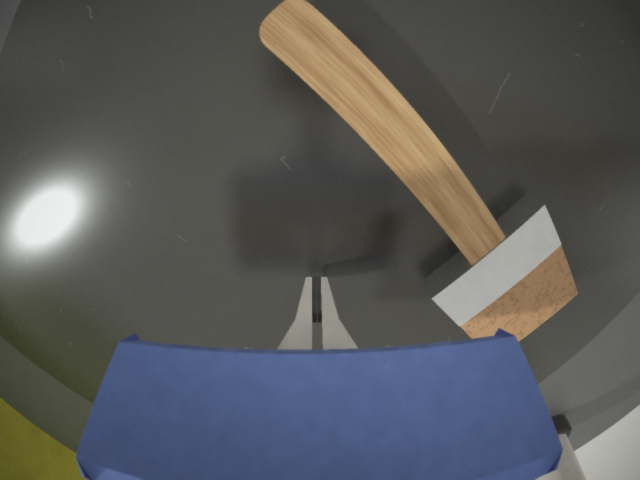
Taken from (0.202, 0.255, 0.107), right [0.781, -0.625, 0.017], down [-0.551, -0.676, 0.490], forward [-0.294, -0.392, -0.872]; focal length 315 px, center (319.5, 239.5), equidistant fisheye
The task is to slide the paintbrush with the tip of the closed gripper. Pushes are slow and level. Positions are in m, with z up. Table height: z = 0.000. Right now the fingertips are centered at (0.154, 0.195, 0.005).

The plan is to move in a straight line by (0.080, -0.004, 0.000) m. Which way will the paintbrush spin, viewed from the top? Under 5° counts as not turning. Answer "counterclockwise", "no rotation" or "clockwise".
clockwise

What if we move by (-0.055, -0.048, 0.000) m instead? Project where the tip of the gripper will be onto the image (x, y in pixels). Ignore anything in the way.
(294, 382)
